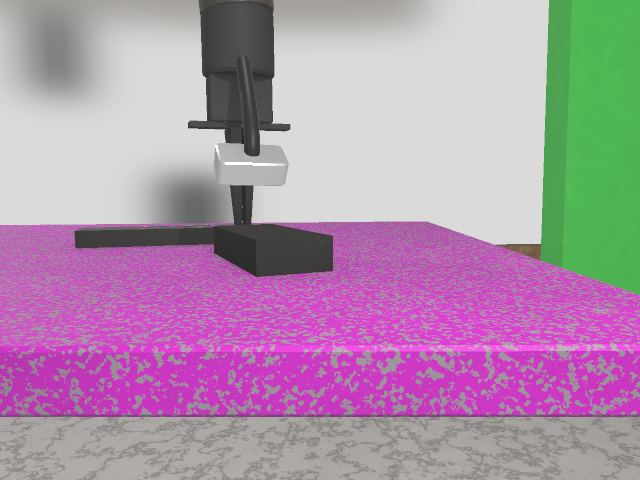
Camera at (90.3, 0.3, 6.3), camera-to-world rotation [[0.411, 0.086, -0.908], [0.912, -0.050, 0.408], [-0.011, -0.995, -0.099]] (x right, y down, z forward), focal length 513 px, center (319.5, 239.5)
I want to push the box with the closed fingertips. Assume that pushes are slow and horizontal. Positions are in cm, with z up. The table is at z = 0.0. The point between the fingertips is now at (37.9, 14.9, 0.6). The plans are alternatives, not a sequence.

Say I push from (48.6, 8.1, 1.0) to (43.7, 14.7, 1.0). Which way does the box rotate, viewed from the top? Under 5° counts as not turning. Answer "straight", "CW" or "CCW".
CW

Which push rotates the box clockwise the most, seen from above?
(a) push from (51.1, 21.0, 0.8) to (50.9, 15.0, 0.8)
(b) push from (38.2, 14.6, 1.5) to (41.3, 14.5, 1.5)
(a)

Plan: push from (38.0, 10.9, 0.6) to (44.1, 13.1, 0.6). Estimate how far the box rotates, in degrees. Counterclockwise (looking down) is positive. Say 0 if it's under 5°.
0

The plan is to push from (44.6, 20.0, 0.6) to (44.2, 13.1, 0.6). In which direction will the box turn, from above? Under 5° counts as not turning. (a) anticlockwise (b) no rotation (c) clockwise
a

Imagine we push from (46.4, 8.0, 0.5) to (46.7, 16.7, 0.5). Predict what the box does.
It slides, and turns clockwise by about 20° (seen from above).

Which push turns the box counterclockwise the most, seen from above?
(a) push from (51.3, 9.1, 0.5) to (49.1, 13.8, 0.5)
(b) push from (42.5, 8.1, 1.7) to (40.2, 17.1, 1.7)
(a)
